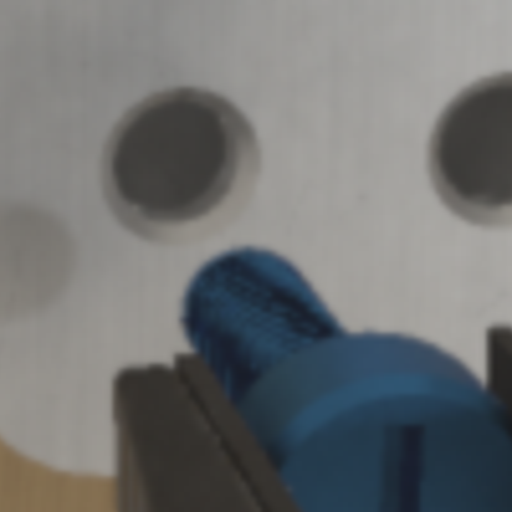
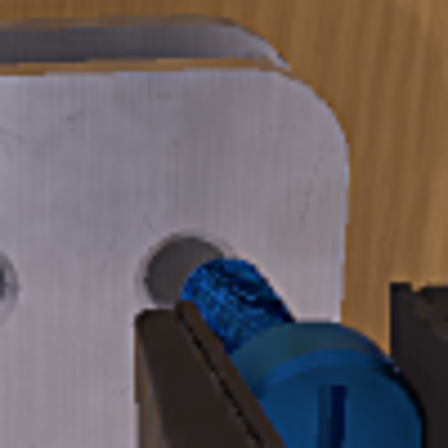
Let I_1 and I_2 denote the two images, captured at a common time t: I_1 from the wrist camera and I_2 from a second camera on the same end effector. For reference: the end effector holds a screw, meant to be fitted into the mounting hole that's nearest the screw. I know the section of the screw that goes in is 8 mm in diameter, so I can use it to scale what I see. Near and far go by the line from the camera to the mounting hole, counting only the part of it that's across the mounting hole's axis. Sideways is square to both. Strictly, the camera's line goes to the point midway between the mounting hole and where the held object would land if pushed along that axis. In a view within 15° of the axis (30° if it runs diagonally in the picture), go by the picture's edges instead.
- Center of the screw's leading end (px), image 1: [243, 306]
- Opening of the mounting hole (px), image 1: [180, 167]
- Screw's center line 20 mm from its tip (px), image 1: [334, 432]
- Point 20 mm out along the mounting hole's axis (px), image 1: [266, 259]
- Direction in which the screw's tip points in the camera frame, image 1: [-0.06, -0.29, 0.96]
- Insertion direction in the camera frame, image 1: [-0.09, -0.26, 0.96]
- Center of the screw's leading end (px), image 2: [223, 297]
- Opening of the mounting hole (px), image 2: [189, 282]
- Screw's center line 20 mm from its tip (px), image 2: [285, 387]
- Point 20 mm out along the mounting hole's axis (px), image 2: [235, 368]
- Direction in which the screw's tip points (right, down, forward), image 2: [-0.06, -0.29, 0.96]
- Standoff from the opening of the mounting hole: 14.9 mm
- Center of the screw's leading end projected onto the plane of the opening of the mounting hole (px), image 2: [189, 238]
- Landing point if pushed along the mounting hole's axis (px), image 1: [181, 234]

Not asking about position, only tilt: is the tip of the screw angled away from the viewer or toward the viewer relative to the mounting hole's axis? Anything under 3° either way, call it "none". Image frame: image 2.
none

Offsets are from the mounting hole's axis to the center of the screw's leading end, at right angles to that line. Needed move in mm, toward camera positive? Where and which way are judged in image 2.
-4.1 mm

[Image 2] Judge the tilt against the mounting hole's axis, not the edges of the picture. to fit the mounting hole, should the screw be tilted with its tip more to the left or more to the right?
right

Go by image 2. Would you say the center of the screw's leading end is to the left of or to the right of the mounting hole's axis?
Right

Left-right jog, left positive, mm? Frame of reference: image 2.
2.0 mm

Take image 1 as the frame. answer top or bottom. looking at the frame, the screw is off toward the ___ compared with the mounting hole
bottom

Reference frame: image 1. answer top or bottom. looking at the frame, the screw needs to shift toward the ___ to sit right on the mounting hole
top
